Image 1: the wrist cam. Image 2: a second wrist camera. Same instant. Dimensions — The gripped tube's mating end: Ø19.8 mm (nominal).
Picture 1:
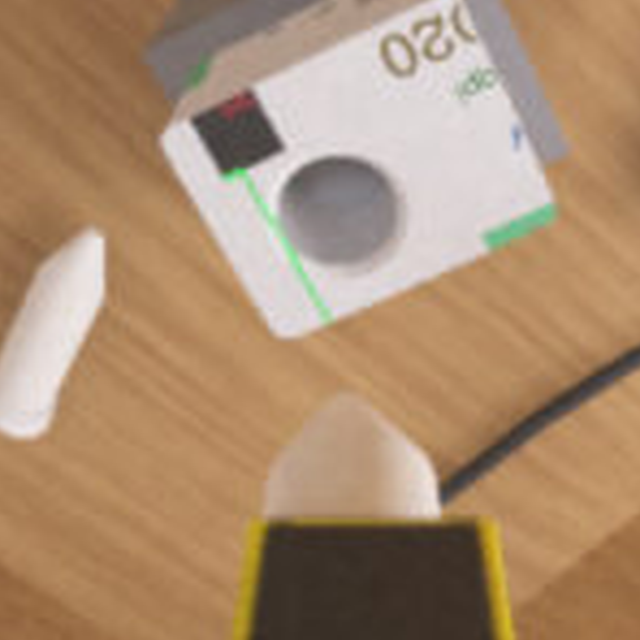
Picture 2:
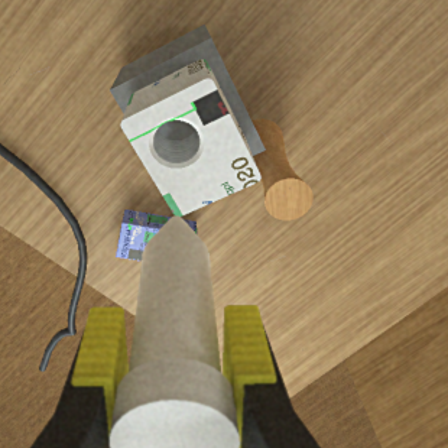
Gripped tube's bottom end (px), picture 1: (347, 407)
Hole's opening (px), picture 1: (337, 216)
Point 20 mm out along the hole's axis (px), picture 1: (335, 265)
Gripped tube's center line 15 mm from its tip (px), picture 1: (350, 477)
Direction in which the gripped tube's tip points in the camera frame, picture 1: [-0.04, -0.34, 0.94]
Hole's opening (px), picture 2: (176, 143)
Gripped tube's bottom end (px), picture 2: (176, 222)
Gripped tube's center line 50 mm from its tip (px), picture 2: (175, 355)
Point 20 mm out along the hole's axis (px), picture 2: (176, 162)
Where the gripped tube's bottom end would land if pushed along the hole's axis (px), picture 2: (176, 147)
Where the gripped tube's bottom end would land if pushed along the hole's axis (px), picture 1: (348, 217)
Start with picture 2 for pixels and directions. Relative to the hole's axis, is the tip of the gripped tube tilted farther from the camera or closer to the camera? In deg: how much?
Closer, 1.4 deg
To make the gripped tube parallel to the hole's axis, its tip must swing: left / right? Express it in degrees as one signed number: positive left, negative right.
0.3
